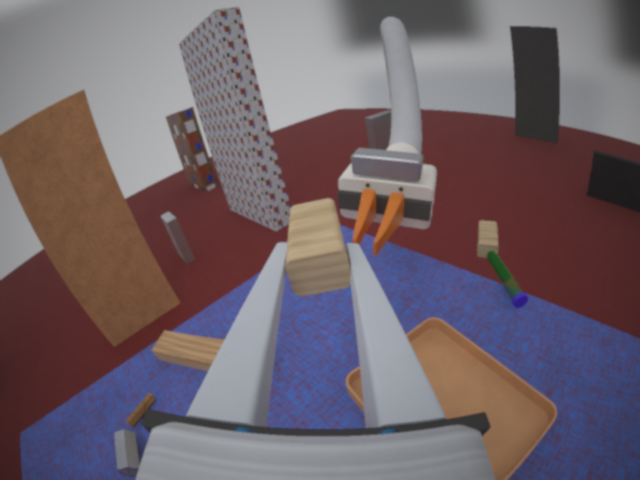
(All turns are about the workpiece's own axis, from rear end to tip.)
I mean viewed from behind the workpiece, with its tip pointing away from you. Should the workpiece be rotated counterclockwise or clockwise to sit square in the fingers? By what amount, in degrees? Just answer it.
12° clockwise

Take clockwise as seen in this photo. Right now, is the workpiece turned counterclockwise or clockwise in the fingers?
Counterclockwise

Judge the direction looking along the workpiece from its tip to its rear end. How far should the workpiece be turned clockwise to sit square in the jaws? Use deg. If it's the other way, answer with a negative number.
-12

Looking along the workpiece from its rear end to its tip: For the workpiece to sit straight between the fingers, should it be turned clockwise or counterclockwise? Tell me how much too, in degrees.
12° clockwise
